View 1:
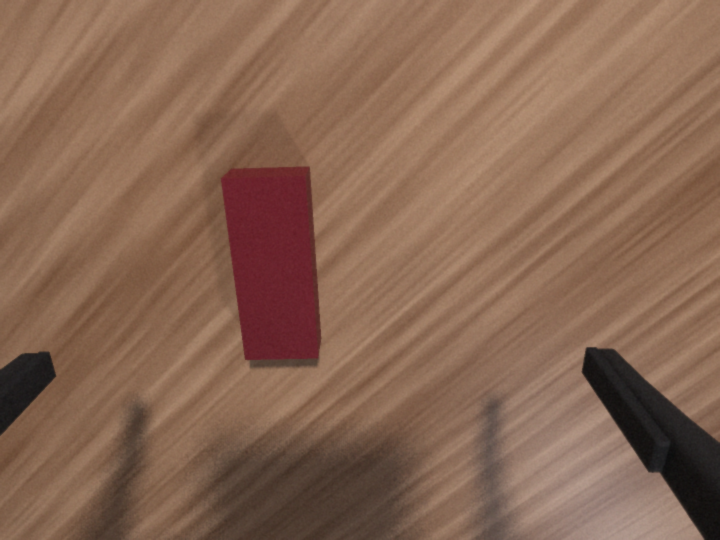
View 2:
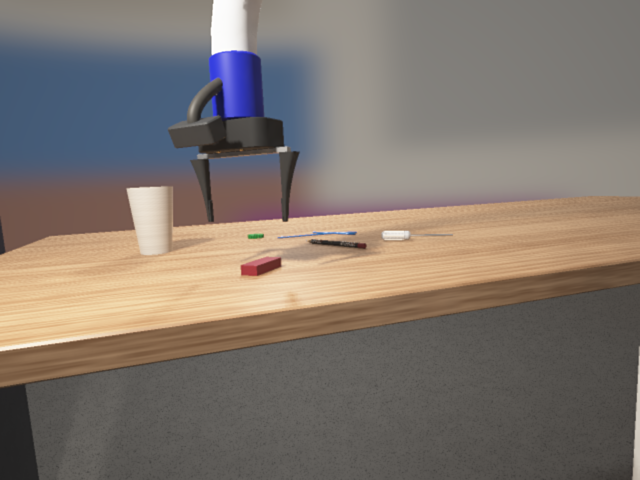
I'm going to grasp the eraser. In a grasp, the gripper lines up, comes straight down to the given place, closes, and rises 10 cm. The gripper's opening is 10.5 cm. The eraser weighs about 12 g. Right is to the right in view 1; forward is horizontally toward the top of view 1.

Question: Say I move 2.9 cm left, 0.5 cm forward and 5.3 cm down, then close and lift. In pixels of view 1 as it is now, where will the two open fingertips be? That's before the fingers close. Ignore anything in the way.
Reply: (48, 246) and (411, 243)

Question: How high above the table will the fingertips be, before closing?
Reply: 0.7 cm

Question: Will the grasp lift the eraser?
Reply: Yes.

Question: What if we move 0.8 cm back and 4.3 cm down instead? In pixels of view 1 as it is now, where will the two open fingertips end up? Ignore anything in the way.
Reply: (143, 301) and (519, 298)

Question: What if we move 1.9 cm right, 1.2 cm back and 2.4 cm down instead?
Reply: (190, 350) and (614, 347)

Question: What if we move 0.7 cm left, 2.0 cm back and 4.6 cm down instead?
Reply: (131, 334) and (487, 331)

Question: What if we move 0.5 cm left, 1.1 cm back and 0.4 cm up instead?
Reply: (28, 419) and (553, 415)
